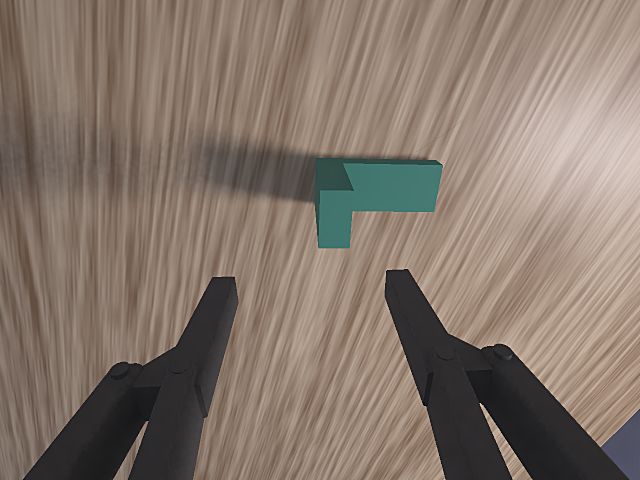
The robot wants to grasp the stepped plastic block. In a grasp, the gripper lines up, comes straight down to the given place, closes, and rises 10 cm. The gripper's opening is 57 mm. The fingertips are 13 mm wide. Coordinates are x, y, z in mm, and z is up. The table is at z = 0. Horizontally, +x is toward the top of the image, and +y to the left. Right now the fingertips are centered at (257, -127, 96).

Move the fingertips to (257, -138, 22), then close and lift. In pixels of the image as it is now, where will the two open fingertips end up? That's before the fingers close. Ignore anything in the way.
(278, 215) and (377, 212)

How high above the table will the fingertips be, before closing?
22 mm

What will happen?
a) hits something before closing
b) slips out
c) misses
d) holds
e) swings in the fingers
d

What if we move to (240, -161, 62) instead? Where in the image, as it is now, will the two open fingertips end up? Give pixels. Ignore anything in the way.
(321, 276) and (435, 272)

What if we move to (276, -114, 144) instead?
(135, 346) and (380, 334)

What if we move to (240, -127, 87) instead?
(244, 312) and (377, 306)
